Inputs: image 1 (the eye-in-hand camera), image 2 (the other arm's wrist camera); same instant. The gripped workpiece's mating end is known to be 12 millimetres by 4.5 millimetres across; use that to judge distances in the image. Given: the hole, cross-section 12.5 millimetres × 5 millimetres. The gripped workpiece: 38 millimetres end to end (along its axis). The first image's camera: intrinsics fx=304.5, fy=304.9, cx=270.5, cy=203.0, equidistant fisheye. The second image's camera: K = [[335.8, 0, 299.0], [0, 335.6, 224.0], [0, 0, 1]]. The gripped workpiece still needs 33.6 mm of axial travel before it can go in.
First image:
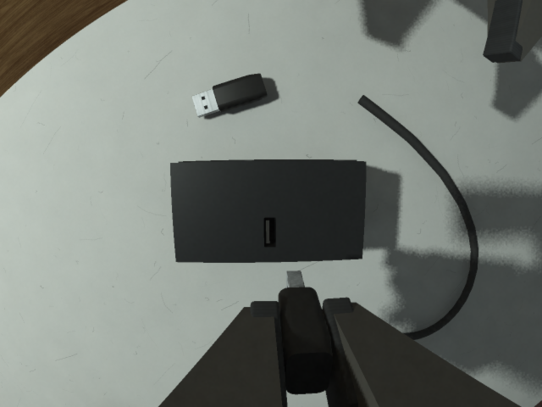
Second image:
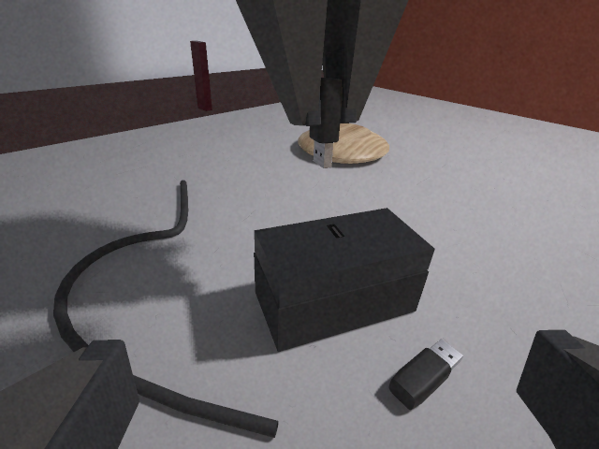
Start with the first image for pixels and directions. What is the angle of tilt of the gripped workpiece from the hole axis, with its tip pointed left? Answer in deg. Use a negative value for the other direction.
-1.6
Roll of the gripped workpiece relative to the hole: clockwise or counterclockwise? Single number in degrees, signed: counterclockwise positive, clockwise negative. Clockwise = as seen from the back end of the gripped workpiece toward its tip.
0.0
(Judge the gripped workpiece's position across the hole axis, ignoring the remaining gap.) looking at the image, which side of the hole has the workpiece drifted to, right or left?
right
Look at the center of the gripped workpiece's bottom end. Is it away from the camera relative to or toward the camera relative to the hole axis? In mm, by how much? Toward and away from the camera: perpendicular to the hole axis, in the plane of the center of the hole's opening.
away, 11 mm
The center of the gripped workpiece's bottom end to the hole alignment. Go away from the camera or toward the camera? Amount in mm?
toward, 11 mm
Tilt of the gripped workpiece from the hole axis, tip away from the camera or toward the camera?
toward
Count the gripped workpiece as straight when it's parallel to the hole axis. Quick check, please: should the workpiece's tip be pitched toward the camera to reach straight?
No
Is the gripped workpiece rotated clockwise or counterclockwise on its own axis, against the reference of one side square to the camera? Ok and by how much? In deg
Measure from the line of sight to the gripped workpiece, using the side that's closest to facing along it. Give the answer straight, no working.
clockwise, 10.2 degrees
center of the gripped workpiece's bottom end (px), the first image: [293, 287]
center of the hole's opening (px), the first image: [270, 232]
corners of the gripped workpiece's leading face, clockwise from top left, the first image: [286, 270], [301, 270], [299, 303], [285, 304]
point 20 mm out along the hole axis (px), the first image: [271, 246]
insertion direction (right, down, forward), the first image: [-0.03, -0.14, 0.99]
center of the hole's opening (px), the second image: [335, 230]
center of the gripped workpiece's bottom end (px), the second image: [322, 164]
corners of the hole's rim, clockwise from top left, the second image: [326, 225], [334, 223], [345, 236], [336, 238]
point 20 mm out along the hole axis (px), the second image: [339, 196]
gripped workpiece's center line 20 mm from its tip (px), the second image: [324, 121]
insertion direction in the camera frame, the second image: [-0.04, 0.84, 0.54]
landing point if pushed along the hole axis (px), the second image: [317, 223]
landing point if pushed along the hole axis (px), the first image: [284, 254]
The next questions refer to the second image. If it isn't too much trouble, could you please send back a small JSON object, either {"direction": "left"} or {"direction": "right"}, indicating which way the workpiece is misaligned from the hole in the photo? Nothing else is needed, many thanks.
{"direction": "left"}
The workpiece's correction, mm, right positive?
10 mm
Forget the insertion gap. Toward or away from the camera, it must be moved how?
Toward the camera
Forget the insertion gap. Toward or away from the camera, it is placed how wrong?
Too far away from the camera
